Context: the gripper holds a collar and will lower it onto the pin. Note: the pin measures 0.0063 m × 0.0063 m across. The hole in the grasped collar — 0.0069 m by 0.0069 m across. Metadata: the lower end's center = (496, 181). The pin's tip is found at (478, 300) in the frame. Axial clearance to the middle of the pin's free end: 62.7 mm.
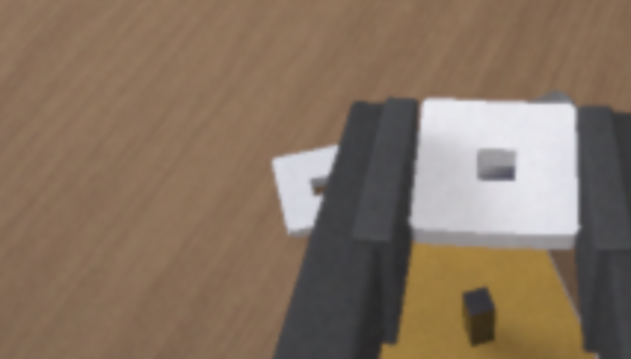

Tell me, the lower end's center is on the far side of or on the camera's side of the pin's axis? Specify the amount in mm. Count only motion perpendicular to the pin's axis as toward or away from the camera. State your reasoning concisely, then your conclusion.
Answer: Lower end at (496, 181), pin at (478, 300)
Gap along the axis ≈ 62.7 mm
Pushed straight on, it lands at (493, 300)
Its miss has a component of 0.0 px away from the camera
Scale that way ≈ 3.75 px/mm
Offset = 0.0 / 3.75 = 0.0 mm
Final answer: 0.0 mm
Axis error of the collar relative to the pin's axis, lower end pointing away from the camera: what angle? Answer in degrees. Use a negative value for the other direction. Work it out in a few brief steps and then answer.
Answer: If it were straight, the collar would be seen about 28° from end-on
It's seen about 31° from end-on
Its rear end leans 31 - 28 = 3° away from the camera, so its lower end points towards the camera
Final answer: -3
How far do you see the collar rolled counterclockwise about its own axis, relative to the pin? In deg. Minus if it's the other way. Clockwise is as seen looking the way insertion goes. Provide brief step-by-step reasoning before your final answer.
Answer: Across its lower end, its midline runs from (418, 177) to (573, 183)
Matched to the pin, that would run from (421, 200) to (568, 160)
So it's rolled about 21° clockwise
Final answer: -21
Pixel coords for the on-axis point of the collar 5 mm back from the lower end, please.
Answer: (496, 167)
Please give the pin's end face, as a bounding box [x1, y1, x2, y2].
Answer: [461, 285, 495, 315]
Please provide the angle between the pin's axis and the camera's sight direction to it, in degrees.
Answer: 21°
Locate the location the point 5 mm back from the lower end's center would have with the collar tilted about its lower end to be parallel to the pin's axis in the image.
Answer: (496, 168)
